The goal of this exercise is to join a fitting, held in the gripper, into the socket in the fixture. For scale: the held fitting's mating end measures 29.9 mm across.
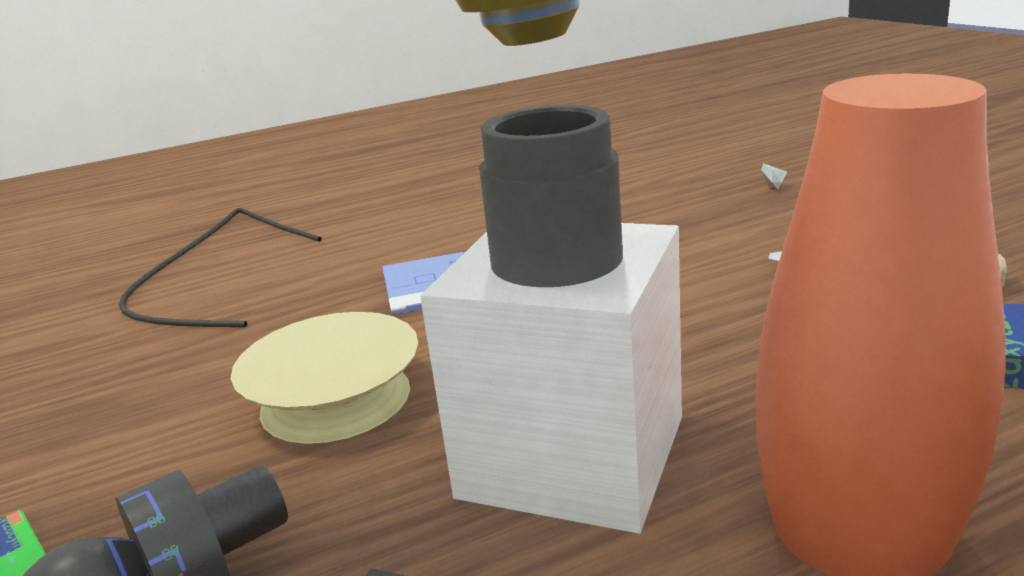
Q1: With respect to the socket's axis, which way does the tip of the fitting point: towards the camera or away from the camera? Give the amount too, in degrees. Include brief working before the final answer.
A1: If it were straight, the fitting would be seen about 81° from end-on
It's seen about 82° from end-on
Its tail end leans 82 - 81 = 1° away from the camera, so its tip points towards the camera
So: 1° towards

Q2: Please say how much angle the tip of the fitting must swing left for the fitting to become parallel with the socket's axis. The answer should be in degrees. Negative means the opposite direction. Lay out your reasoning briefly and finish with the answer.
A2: Tip at (534, 38)
10 mm back along its center line: (528, 4)
If it were straight, that would be at (531, 3)
The difference has a component of 2.8 px left
At about 3.36 px/mm, that's 2.8 / 3.36 = 0.8 mm
Its tail end leans asin(0.8 / 10) = 5° that way, so its tip points right
So: 5

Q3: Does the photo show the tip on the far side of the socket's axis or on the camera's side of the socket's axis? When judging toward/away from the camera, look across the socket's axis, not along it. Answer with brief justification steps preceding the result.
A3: Tip at (534, 38), socket at (544, 120)
Gap along the axis ≈ 24.0 mm
Pushed straight in, it lands at (541, 116)
Its miss has a component of 4.5 px away from the camera
Scale that way ≈ 0.79 px/mm
Offset = 4.5 / 0.79 = 5.7 mm
So: Far side

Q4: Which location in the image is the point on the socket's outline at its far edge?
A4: (543, 108)

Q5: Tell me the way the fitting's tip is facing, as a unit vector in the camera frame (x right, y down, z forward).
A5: [0.18, 0.89, 0.41]

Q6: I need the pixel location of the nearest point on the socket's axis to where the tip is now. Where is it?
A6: (538, 40)
